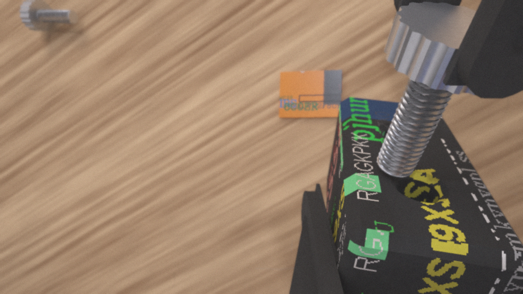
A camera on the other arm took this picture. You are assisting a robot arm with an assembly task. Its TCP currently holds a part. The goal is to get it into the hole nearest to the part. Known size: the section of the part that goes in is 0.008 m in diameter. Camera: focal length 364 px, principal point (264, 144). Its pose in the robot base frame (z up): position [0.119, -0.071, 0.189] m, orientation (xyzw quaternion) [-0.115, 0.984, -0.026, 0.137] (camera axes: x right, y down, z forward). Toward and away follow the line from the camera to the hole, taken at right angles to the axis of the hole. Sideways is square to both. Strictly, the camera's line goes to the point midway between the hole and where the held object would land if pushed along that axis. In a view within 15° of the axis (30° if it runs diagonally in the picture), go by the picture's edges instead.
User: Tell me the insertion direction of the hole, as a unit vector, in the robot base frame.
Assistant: [0.00, 0.85, -0.53]
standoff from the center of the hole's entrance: 2 mm

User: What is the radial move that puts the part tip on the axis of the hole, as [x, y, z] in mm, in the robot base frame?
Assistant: [-5.5, 1.4, 2.2]
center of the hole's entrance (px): (419, 185)
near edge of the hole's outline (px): (416, 196)

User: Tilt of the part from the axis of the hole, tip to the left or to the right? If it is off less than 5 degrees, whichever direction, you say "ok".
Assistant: left

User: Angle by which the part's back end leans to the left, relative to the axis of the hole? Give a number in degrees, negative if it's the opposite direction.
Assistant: -7
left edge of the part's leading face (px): (377, 158)

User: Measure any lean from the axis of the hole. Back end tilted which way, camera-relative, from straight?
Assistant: Toward the camera.

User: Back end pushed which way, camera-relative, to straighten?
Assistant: Away from the camera.
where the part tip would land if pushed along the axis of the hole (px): (392, 172)

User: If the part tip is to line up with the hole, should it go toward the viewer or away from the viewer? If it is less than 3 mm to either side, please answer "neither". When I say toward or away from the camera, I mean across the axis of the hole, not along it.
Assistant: neither

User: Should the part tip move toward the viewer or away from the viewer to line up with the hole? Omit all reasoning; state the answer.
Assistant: toward

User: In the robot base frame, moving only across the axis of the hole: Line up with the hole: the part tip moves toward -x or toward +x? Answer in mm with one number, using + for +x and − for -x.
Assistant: -5
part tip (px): (394, 165)
